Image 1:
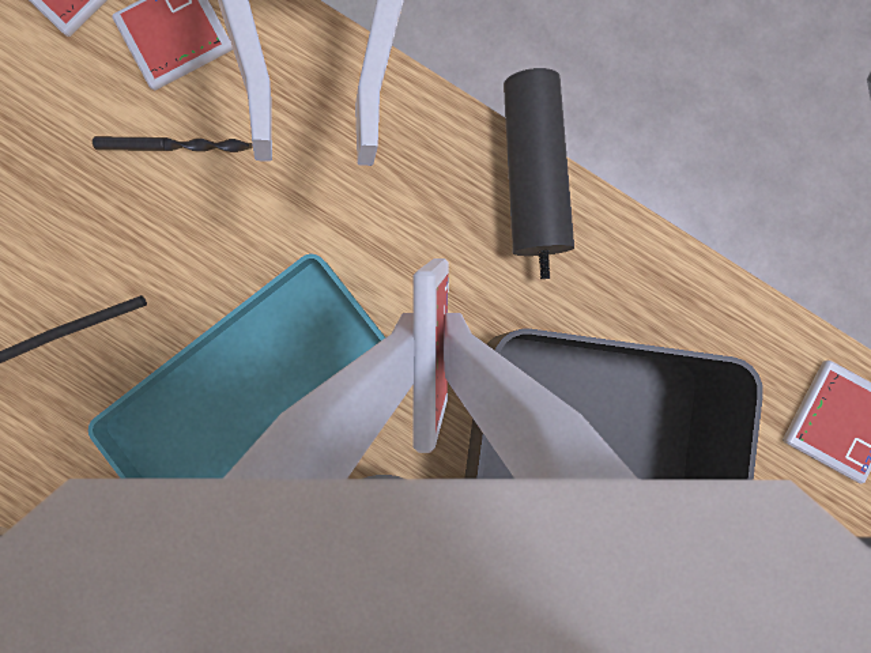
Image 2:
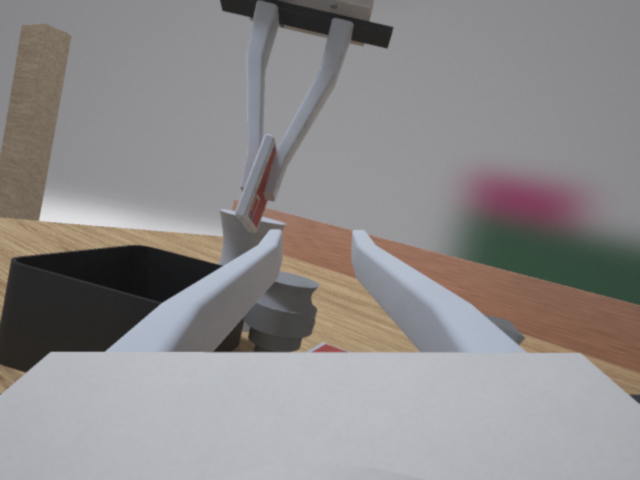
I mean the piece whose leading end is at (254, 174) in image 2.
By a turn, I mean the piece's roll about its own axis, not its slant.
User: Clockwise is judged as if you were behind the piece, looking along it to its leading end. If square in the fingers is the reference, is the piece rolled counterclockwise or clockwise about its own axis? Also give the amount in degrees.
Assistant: counterclockwise, 6°
